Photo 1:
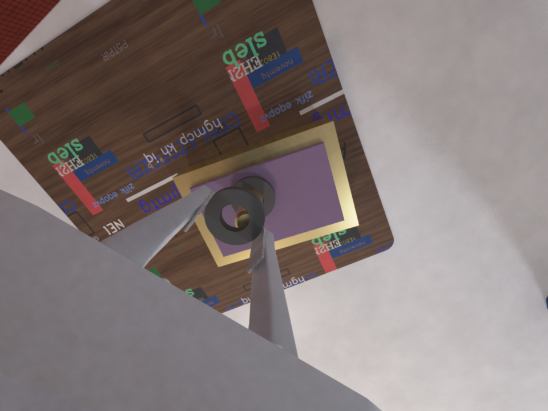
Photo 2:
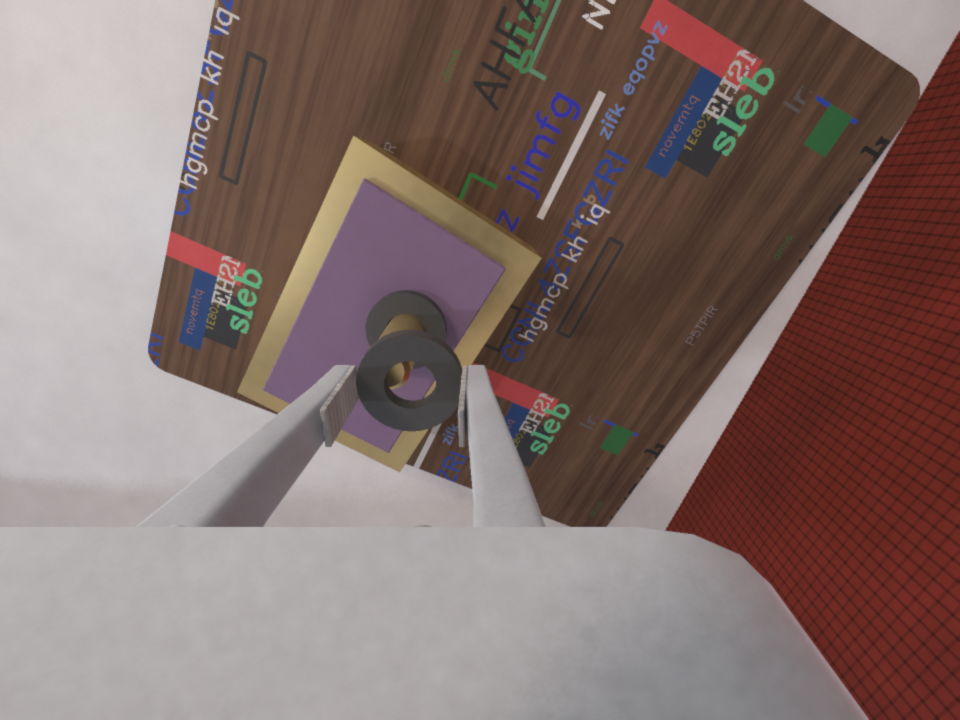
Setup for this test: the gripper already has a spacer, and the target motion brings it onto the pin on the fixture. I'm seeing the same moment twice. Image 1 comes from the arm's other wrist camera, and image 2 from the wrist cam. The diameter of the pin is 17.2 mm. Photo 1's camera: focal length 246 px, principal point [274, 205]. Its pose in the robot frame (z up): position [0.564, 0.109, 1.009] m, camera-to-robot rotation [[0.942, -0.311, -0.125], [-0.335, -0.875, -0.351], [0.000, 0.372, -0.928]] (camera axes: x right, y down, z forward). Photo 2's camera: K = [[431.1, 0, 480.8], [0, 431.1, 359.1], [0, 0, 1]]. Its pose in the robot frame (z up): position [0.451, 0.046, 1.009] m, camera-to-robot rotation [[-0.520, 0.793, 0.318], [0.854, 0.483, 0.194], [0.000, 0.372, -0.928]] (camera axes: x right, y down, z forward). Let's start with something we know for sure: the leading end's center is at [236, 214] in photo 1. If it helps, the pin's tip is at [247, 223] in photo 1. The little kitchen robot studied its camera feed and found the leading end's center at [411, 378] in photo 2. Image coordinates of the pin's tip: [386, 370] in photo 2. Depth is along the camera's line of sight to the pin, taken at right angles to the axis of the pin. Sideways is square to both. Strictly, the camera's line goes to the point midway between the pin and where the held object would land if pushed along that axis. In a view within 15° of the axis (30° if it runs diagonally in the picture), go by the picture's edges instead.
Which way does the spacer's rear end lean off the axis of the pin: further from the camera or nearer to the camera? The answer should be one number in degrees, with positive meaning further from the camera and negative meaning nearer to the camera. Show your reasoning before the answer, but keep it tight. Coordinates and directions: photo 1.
If it were straight, the spacer would be seen about 25° from end-on
It's seen about 25° from end-on
Its rear end leans 25 - 25 = 0°
Final answer: 0

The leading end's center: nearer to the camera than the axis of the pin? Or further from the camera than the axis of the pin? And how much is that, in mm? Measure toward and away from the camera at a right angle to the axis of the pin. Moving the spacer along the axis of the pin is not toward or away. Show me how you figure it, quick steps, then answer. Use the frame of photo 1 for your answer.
Photo 1: leading end at [236, 214], pin at [247, 223]
Photo 2: leading end at [411, 378], pin at [386, 370]
Let g be the gap along the axis, d the offset away from photo 1's camera, and s the offset to the right in photo 1
s ≈ -8.4 mm
In photo 1 it looks -4.0 mm out along the axis: 0.45 g + 0.89 d + 0.05 s = -4.0
In photo 2 it looks -1.7 mm out along the axis: 0.44 g - 0.57 d + 0.69 s = -1.7
Solving: g = 2.5 mm, d = -5.3 mm
Final answer: 5.3 mm nearer
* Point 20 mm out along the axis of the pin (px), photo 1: [243, 238]
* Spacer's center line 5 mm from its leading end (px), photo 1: [234, 217]
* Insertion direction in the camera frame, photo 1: [0.00, -0.37, 0.93]
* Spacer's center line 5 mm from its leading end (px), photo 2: [410, 384]
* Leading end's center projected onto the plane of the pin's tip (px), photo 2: [412, 375]
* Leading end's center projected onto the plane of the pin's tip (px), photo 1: [236, 212]
